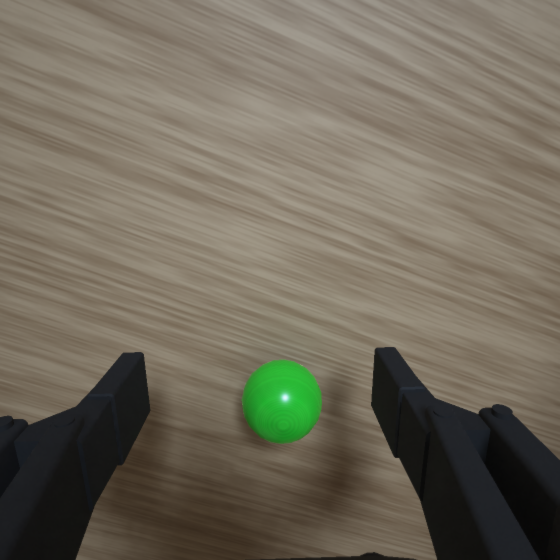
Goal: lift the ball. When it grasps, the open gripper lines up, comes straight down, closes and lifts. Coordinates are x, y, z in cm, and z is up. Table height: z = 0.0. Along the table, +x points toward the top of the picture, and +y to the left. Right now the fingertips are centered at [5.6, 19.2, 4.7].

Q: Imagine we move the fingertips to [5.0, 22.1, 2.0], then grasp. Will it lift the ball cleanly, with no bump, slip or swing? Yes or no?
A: No

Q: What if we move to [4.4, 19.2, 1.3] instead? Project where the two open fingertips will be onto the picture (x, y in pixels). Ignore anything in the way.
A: [173, 368] and [351, 364]

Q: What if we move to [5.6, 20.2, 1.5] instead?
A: [147, 344] and [331, 340]

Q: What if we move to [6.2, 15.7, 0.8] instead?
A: [250, 325] and [425, 322]
